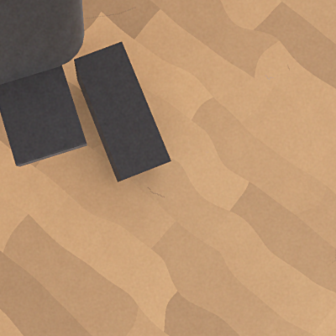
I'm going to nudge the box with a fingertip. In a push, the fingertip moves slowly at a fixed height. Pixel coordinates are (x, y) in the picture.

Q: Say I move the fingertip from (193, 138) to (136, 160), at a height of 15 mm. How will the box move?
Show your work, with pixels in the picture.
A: In the picture, it goes mostly left.
The center of mass is at (119, 116).
The push's line passes below the center of mass.
Pushing left, below the center of mass, turns it clockwise.
Answer: It slides, and turns clockwise by about 25° (seen from above).
